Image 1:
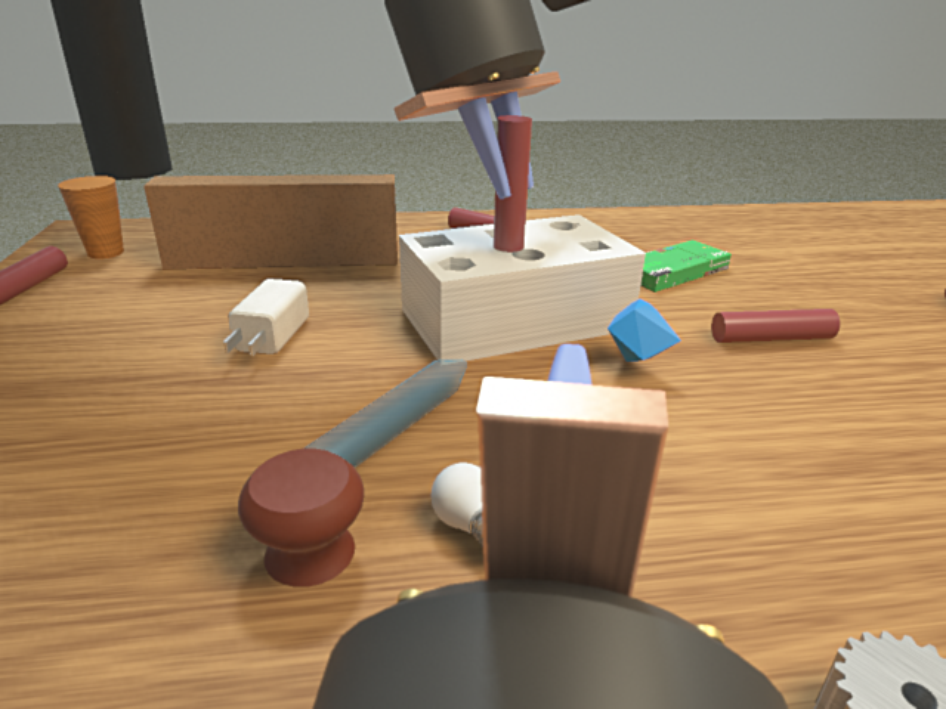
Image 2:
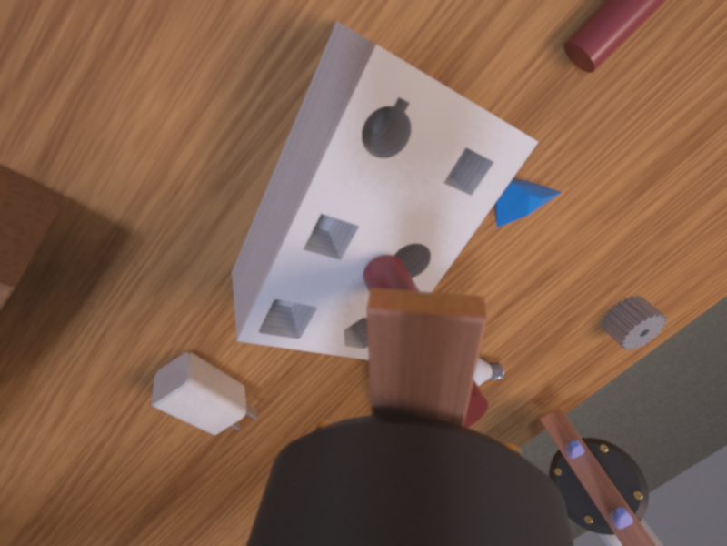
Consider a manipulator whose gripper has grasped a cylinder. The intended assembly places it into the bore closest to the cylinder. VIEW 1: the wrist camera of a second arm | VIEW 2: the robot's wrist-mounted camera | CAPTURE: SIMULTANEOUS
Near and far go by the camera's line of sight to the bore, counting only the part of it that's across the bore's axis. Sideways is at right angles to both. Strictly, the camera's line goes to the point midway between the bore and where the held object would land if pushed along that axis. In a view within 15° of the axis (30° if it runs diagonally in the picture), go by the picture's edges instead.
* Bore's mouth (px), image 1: [528, 254]
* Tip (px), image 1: [508, 246]
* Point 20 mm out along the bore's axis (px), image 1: [530, 216]
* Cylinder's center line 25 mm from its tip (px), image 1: [510, 199]
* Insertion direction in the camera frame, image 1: [-0.02, 0.87, 0.49]
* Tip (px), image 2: [383, 272]
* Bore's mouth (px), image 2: [410, 261]
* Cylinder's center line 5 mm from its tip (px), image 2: [387, 280]
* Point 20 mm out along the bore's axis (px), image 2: [431, 294]
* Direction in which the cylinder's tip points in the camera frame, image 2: [-0.28, -0.60, 0.75]
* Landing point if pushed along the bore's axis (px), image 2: [381, 269]
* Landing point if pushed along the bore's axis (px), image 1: [508, 249]
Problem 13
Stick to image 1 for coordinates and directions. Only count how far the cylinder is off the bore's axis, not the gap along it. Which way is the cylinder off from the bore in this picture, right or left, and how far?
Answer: Left, 10.5 mm
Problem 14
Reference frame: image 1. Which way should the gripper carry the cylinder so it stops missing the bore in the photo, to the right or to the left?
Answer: It should carry it to the right.
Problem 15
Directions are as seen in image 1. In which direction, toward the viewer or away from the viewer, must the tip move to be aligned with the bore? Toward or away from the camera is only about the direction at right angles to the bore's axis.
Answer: Toward
